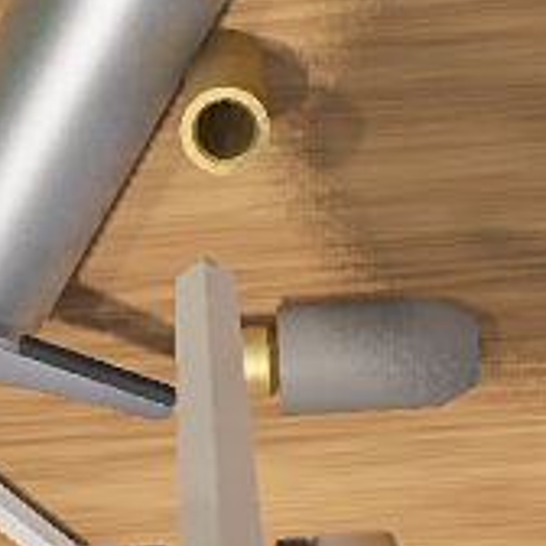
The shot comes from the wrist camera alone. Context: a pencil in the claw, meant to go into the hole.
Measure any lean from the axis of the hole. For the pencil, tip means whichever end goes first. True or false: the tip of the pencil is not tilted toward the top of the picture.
True
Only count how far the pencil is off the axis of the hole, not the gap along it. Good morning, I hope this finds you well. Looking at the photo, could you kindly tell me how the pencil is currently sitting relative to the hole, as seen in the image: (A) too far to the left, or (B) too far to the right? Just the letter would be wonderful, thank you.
A
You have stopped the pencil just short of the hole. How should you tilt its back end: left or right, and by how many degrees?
Left, 2°
